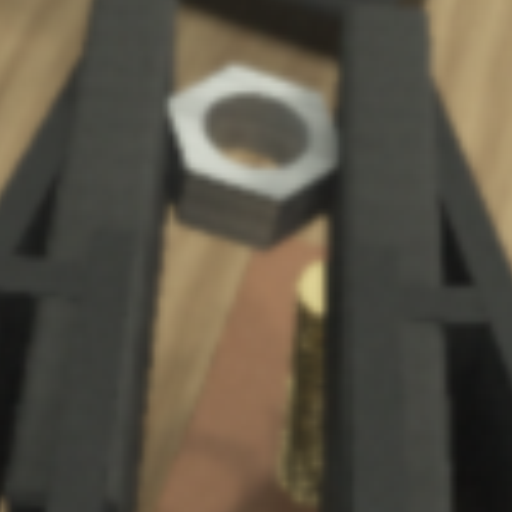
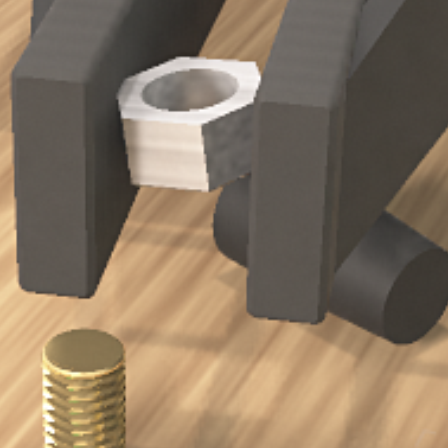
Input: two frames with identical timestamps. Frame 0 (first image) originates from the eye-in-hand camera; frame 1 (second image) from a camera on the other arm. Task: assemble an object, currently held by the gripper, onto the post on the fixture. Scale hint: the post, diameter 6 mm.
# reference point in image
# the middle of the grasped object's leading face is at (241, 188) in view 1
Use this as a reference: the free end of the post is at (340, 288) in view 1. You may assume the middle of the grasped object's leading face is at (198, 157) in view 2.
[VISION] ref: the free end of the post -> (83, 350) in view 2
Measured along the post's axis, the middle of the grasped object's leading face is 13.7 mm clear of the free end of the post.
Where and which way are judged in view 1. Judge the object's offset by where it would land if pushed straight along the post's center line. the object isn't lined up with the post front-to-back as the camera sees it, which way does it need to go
back, away from the camera
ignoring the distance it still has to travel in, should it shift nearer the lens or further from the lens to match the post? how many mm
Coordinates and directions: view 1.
further from the lens, 4.8 mm
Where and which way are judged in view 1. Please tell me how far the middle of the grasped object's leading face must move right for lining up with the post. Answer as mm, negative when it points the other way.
6.9
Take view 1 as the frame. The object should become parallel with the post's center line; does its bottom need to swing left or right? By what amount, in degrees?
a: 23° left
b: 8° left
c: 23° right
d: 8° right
d
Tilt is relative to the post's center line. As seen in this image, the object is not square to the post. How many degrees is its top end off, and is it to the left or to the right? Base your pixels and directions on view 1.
8 degrees, to the right
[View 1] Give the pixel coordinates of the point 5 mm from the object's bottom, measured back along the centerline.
(256, 131)
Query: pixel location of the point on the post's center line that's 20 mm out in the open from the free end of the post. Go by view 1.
(366, 70)
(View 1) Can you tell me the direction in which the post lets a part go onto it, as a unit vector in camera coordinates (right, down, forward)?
[-0.07, 0.84, 0.54]
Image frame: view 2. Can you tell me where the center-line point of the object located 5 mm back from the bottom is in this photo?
(190, 90)
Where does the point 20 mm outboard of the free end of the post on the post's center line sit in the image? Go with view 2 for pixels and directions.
(79, 93)
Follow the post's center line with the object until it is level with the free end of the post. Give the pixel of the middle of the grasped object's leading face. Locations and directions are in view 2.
(195, 326)
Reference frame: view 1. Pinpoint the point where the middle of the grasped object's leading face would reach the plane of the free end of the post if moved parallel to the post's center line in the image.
(232, 332)
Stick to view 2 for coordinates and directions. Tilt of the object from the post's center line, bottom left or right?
right
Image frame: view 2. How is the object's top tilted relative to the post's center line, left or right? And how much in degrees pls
8° left
